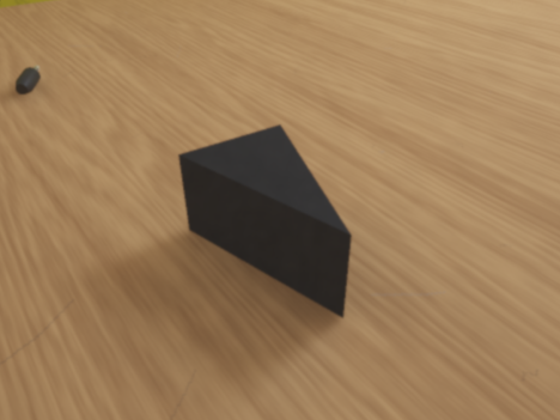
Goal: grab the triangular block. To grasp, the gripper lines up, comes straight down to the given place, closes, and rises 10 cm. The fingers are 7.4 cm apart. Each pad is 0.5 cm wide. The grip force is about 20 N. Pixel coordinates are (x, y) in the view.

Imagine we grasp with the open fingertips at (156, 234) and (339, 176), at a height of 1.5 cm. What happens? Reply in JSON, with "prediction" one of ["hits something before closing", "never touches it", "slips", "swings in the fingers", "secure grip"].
{"prediction": "secure grip"}
